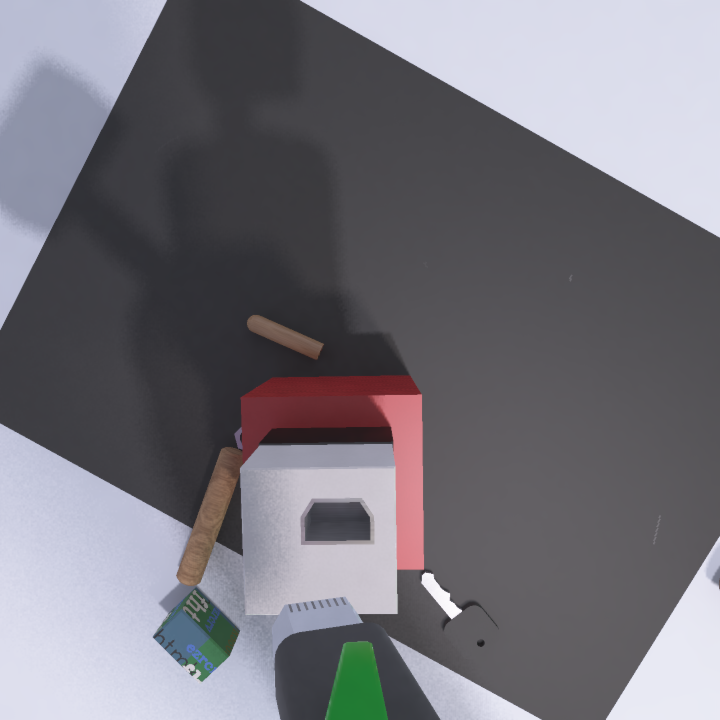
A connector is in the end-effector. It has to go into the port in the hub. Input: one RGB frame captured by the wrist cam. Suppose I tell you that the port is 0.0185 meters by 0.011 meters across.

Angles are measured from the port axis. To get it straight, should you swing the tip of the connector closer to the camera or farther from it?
closer
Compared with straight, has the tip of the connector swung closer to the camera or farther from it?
farther
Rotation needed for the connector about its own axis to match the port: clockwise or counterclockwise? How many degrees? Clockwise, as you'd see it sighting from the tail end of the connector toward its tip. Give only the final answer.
0°
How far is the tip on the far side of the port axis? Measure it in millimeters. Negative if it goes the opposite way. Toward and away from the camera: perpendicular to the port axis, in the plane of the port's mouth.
5.6
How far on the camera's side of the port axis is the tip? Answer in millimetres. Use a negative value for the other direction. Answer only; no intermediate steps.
-5.6
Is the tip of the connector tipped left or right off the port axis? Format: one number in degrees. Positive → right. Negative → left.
-16
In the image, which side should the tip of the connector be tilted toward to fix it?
Right
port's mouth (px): (337, 521)
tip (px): (315, 624)
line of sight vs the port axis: 19°
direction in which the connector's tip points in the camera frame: [-0.26, -0.06, 0.96]
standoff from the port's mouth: 48.0 mm
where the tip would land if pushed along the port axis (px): (331, 540)
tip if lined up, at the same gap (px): (323, 599)
